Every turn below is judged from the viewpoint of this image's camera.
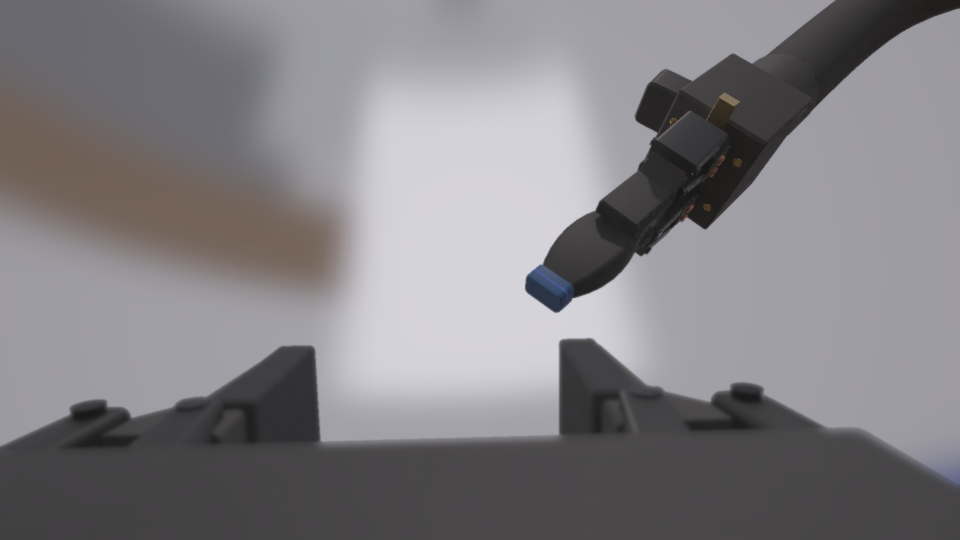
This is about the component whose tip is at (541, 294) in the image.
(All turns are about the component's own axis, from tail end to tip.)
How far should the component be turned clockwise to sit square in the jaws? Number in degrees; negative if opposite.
+9
